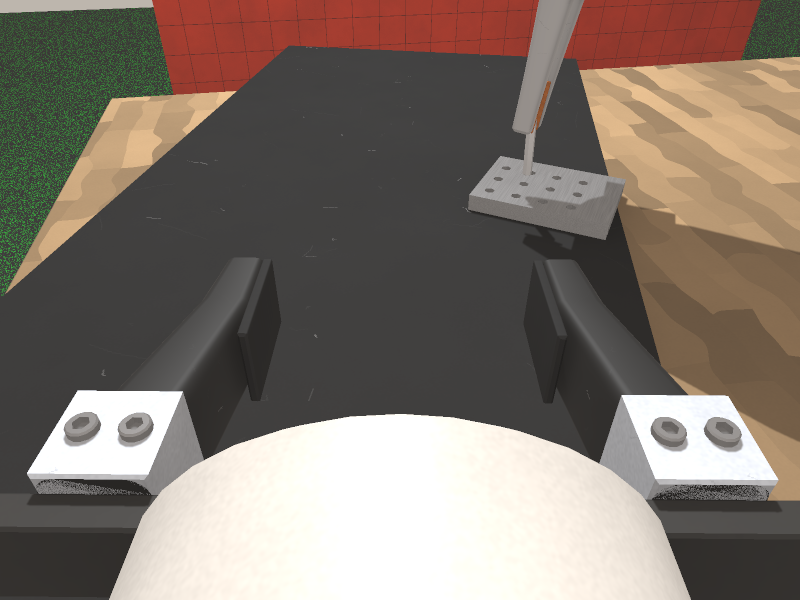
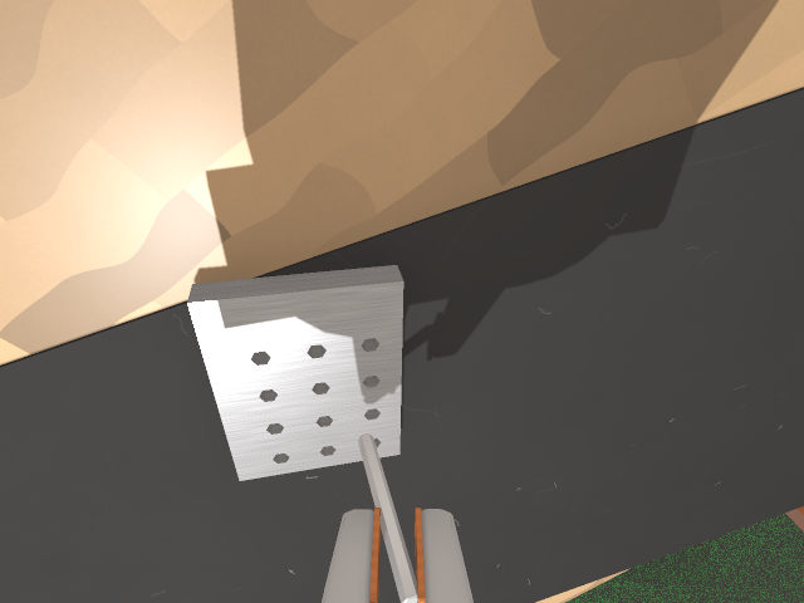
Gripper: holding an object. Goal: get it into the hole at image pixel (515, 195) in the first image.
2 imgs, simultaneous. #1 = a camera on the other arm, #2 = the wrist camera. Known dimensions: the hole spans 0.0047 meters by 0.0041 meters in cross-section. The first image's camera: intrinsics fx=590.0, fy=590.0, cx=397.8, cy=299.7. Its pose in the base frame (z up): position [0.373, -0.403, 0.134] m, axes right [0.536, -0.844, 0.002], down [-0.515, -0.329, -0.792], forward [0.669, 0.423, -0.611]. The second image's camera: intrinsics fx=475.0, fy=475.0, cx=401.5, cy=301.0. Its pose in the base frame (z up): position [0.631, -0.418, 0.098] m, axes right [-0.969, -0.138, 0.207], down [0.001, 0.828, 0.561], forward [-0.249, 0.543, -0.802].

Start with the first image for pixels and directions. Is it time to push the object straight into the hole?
No. Tilt the object's rear end 3° right and 4° farther from the camera, pivoting on its tip. Shift the object 3.5 mm left and 2.7 mm closer to the camera. Then slide it straight in.
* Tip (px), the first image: (527, 173)
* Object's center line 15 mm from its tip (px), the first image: (530, 142)
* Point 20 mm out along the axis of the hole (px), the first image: (521, 154)
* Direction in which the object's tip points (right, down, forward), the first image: [0.06, 0.75, 0.66]
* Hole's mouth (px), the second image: (372, 414)
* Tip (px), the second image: (365, 438)
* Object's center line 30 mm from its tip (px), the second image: (397, 552)
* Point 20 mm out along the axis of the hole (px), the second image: (385, 475)
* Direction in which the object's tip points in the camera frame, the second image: [-0.28, -0.57, 0.77]
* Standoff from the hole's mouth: 10.0 mm
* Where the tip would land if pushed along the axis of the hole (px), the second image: (359, 409)
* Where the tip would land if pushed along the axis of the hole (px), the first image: (524, 194)
